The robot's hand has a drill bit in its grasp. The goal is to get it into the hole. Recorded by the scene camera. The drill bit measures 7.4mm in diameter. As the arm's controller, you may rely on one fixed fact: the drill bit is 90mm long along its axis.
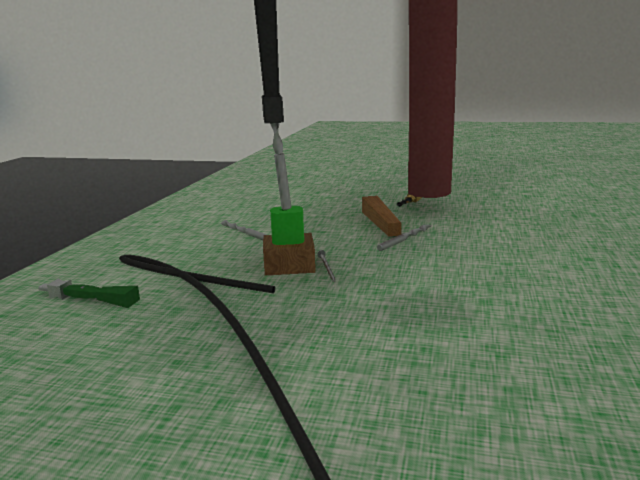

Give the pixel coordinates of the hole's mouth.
(283, 209)

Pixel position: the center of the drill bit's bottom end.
(286, 208)

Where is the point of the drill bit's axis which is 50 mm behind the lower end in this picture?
(277, 140)

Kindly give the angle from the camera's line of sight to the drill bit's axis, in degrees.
79.5°

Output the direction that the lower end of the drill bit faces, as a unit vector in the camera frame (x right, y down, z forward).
[0.12, 0.96, 0.24]

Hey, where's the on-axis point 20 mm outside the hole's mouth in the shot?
(282, 188)

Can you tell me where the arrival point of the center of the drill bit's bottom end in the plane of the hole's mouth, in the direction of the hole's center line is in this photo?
(288, 243)

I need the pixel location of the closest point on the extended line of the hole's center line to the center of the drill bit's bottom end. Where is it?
(282, 180)

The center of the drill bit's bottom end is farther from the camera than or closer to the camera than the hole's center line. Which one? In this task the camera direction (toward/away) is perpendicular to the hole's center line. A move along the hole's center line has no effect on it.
closer

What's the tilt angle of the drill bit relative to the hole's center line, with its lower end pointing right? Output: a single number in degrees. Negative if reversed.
5.0
